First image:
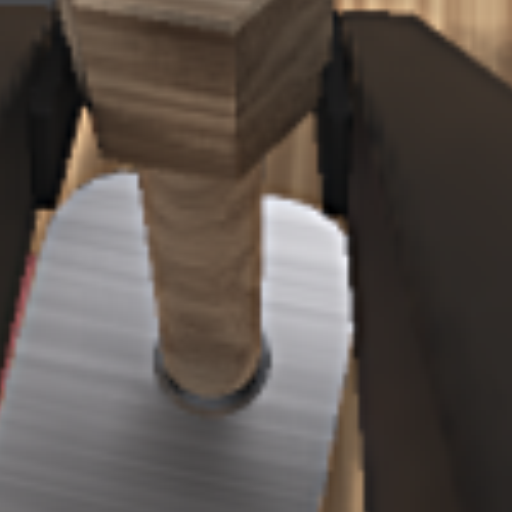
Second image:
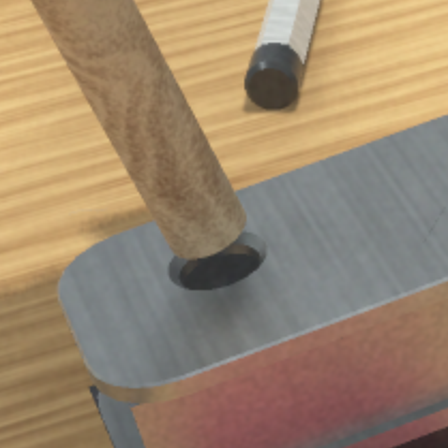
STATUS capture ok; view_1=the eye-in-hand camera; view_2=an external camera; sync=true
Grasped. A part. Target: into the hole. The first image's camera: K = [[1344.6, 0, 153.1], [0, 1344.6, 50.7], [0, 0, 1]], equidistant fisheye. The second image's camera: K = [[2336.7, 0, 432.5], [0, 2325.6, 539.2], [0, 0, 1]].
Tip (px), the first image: (211, 351)
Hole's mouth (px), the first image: (212, 359)
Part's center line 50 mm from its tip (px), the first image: (199, 142)
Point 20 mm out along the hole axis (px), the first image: (209, 323)
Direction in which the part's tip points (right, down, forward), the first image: [0.06, 0.57, 0.82]
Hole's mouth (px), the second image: (217, 260)
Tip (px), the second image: (208, 230)
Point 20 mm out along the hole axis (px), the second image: (180, 142)
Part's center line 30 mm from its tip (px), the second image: (118, 65)
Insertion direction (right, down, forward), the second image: [0.20, 0.74, 0.64]
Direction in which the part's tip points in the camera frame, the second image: [0.34, 0.65, 0.68]
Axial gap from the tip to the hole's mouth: 5.2 mm
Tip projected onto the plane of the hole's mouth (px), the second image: (217, 260)
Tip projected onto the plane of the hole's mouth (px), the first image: (212, 360)
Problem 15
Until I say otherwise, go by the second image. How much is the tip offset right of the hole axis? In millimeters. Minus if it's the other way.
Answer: 0.0
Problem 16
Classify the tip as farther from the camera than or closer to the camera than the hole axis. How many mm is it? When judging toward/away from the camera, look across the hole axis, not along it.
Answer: 0.0 mm
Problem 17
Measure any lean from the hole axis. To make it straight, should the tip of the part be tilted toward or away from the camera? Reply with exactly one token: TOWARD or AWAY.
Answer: TOWARD
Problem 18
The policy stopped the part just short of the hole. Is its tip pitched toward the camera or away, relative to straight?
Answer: Its tip is pitched away from the camera.
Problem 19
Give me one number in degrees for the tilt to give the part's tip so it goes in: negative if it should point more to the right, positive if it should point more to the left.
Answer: +9°
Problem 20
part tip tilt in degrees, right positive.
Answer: 9
